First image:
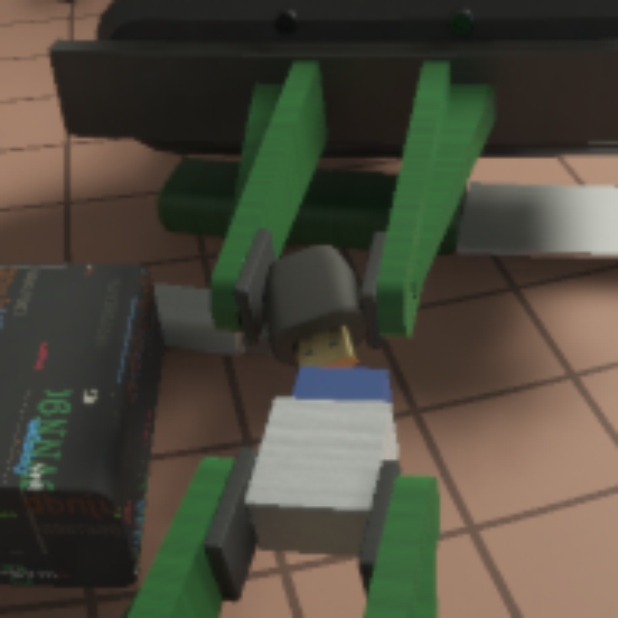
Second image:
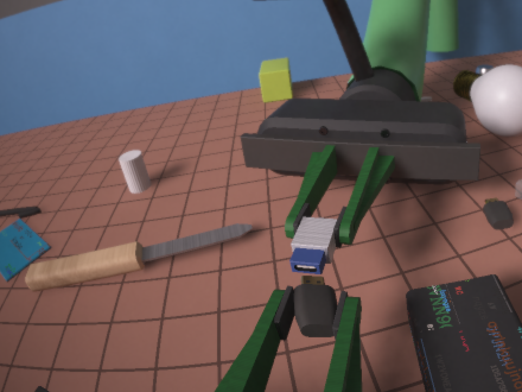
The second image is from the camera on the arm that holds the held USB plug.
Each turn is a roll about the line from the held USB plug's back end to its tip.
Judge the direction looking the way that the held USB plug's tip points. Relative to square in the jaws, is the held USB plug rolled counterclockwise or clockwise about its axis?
Clockwise
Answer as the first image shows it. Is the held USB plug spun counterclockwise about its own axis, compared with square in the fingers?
Yes
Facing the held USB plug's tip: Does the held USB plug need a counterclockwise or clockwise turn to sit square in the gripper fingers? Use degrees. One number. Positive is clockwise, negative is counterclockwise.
14
